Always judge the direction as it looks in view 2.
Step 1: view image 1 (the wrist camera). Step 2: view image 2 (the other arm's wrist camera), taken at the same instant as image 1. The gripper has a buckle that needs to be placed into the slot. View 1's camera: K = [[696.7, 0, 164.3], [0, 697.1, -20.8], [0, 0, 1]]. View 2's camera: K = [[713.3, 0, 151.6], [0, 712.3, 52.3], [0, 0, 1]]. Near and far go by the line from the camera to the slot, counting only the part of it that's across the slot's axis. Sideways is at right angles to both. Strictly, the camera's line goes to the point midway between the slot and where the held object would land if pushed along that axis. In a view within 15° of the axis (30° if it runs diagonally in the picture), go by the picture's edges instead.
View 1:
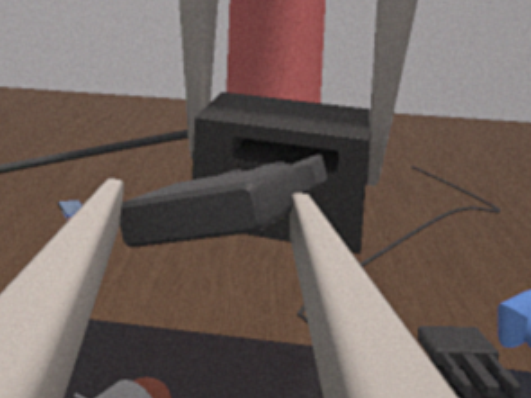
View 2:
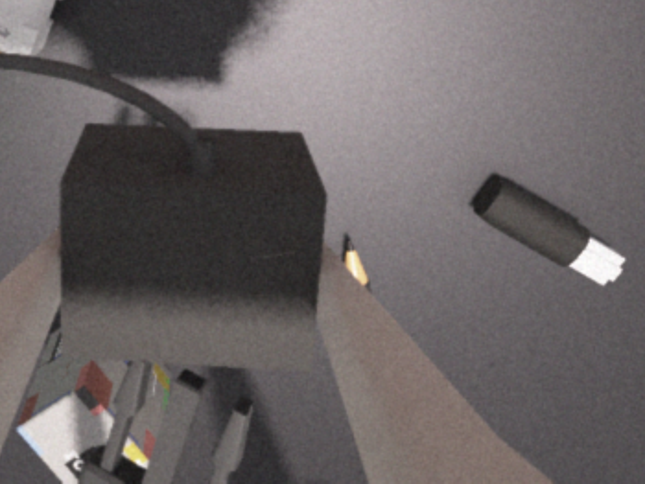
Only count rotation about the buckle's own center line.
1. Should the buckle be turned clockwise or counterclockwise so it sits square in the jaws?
counterclockwise

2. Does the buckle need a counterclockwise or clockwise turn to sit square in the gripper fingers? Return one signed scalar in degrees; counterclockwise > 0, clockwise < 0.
18
